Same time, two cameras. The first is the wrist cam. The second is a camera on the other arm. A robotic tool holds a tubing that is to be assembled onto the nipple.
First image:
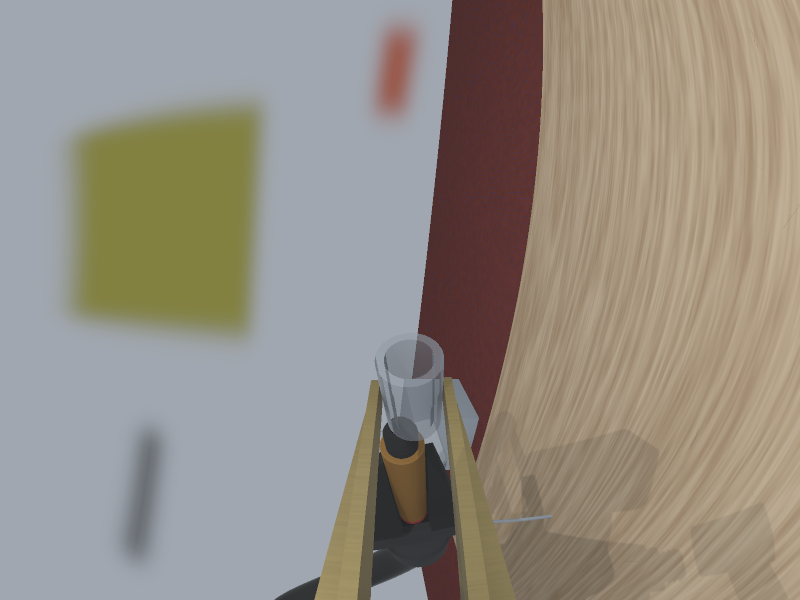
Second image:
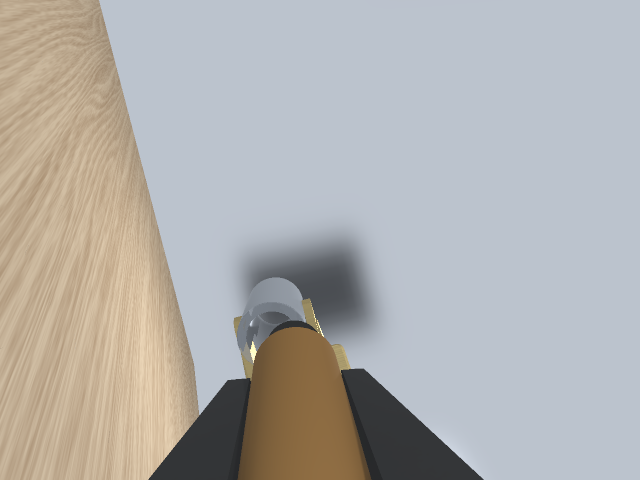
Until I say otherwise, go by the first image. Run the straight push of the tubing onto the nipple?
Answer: No. Swing the tubing's rear end 4 degrees farther from the camera, pivoting on its leading end. Shift the tubing 6 mm left and 1 mm farther from the camera. Then slide it straight on.
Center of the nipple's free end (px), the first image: (399, 428)
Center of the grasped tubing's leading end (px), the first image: (414, 417)
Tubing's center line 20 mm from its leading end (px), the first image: (411, 388)
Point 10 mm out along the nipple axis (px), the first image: (397, 414)
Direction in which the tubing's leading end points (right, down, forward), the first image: [0.06, 0.75, 0.66]
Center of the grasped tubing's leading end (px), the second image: (272, 336)
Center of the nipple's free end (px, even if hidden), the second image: (293, 341)
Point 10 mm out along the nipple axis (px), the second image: (292, 327)
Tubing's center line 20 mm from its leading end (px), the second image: (274, 316)
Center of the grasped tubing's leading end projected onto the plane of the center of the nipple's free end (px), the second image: (271, 348)
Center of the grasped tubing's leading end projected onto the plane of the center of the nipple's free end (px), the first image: (415, 428)
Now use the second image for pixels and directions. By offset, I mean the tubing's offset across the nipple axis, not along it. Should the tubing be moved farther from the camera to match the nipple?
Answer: No
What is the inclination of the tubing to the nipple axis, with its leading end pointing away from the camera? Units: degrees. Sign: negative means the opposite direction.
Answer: -3
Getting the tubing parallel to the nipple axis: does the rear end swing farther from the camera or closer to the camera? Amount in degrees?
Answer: 3 degrees closer
